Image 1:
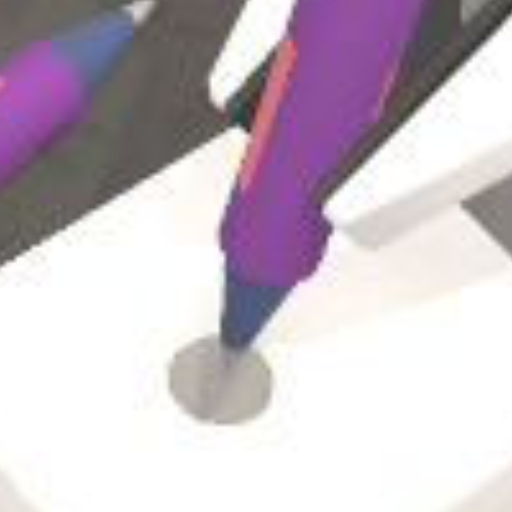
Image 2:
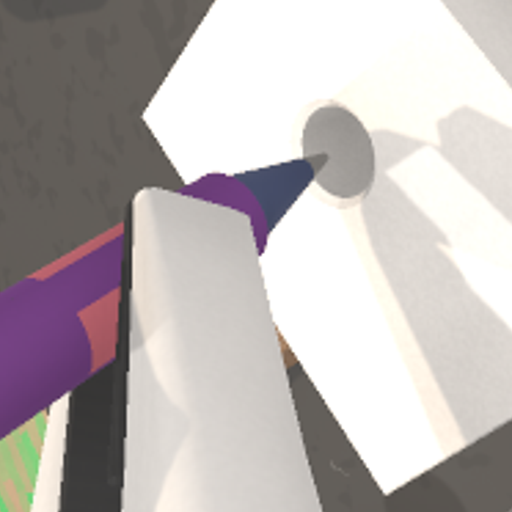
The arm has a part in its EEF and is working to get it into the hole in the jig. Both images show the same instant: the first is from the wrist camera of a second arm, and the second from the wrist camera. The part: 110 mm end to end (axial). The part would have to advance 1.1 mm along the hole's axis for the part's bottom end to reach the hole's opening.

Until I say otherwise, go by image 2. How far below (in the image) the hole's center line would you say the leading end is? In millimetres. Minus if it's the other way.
0
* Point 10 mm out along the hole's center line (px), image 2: (281,171)
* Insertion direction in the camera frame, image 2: [0.75, -0.23, 0.62]
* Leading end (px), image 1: (224,370)

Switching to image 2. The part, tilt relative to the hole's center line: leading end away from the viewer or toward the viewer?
Away
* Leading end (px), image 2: (325,157)

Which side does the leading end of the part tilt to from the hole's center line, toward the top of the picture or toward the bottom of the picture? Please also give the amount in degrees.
Up, 9 degrees

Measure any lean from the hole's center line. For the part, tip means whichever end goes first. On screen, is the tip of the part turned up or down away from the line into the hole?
up
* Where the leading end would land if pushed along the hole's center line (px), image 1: (223,375)
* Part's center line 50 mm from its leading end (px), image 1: (341,48)
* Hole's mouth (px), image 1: (222,374)
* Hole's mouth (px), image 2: (331,154)
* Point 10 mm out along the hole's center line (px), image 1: (232,325)
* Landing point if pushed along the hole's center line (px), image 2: (330,155)

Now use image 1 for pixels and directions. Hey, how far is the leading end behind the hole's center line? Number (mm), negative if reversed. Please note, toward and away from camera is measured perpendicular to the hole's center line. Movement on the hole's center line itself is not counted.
0
